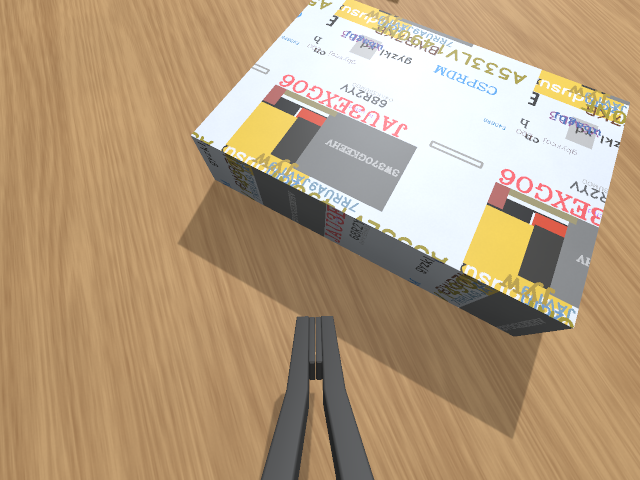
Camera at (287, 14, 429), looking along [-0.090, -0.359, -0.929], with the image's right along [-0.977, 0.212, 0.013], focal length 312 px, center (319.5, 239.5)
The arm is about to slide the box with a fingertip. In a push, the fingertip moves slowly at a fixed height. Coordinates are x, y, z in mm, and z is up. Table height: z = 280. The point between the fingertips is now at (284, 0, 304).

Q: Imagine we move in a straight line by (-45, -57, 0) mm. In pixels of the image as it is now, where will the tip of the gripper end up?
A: (384, 180)

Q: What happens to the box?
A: It slides along with almost no turn.

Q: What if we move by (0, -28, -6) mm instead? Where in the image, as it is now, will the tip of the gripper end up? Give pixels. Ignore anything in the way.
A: (301, 262)

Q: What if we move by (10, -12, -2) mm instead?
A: (284, 300)

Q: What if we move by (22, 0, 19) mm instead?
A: (250, 333)

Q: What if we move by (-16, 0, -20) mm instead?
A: (349, 322)

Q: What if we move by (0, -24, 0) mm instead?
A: (303, 268)
